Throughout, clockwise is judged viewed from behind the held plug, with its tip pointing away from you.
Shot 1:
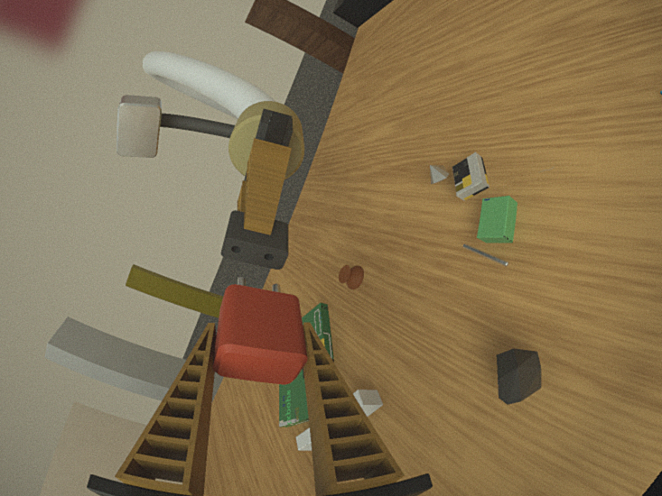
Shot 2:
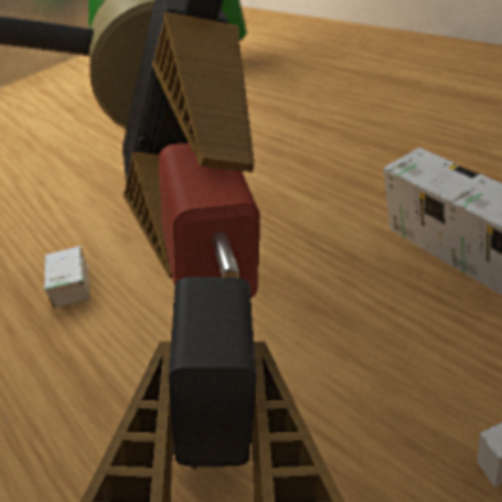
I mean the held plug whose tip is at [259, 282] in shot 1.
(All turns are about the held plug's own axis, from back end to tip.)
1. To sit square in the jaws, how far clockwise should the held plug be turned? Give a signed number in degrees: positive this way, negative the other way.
-15
